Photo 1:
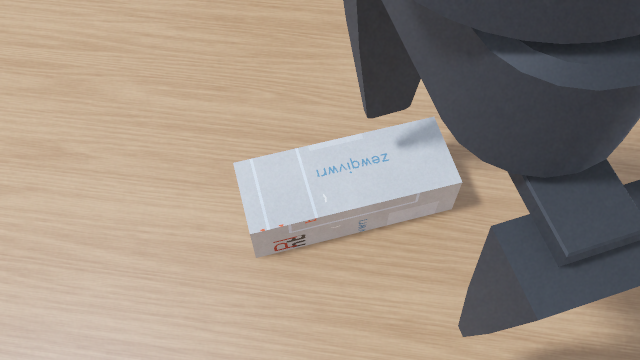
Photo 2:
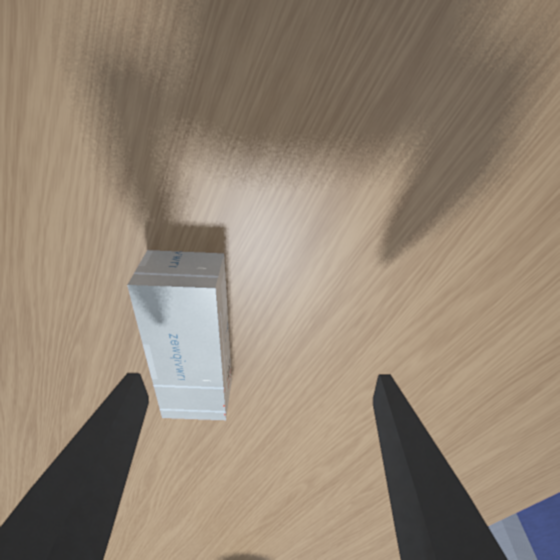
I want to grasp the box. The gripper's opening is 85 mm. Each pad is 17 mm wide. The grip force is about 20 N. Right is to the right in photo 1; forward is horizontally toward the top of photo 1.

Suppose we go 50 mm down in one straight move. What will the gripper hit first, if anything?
The box
